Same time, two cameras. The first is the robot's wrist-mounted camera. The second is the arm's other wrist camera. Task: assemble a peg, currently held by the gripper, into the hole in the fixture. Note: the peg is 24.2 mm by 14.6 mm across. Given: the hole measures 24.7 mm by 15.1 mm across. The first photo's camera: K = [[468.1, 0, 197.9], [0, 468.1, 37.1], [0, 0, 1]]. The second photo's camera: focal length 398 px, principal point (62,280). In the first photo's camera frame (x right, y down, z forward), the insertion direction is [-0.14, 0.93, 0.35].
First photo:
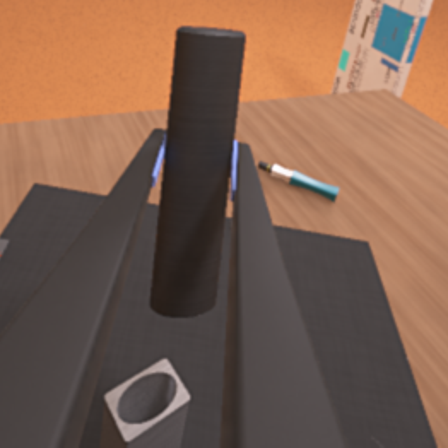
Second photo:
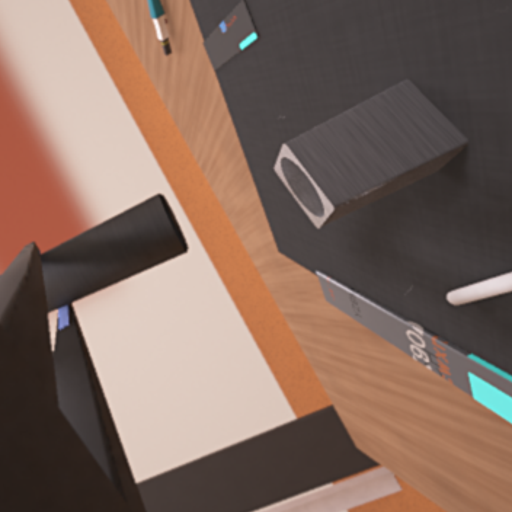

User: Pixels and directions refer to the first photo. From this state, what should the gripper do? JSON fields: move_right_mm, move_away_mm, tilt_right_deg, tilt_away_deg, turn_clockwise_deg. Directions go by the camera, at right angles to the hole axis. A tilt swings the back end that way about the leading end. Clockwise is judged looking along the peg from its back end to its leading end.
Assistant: {"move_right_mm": -7.2, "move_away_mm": -6.5, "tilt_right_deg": 3, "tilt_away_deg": -14, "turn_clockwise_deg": -22}
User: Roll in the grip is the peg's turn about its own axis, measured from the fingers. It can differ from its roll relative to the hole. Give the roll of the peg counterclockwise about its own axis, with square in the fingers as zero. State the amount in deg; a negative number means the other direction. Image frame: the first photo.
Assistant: +19.5
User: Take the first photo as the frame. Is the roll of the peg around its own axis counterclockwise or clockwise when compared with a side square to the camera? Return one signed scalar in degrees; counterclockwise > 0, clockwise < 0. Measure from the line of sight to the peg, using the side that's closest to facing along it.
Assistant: +18.3
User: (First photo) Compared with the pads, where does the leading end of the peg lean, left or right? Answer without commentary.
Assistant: Right
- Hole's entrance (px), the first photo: (147,396)
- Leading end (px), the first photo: (182,305)
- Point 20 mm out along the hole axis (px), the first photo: (153,360)
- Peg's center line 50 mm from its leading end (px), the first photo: (197,170)
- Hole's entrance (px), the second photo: (301,186)
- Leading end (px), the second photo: (176,221)
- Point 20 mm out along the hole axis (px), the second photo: (244,215)
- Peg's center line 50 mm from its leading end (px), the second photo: (62,275)
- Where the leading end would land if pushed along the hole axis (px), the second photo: (285,165)
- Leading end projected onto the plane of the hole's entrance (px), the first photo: (169,382)
